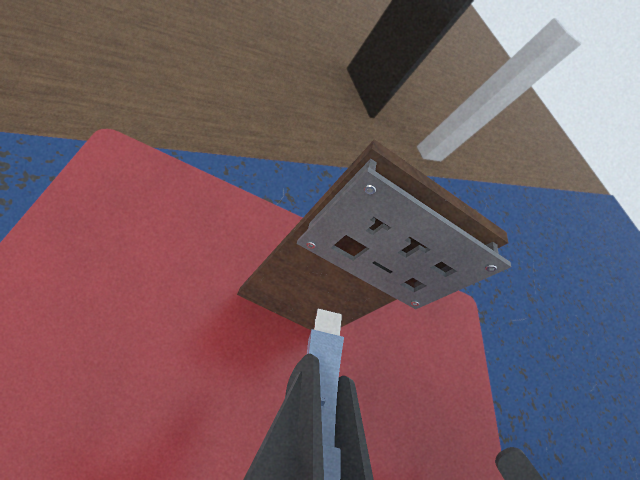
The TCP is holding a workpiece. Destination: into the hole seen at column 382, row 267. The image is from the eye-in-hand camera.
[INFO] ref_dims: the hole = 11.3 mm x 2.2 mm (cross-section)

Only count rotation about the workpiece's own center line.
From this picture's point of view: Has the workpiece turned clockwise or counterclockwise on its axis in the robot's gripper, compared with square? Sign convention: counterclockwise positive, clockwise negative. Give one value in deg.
+23

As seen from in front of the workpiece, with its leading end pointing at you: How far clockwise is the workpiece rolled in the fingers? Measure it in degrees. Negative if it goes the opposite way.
+23

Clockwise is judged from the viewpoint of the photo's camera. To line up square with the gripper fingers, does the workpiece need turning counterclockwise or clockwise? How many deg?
clockwise, 23 degrees

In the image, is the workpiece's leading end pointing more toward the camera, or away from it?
away

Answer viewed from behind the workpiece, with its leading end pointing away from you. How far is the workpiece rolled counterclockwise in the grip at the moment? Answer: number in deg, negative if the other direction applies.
+23
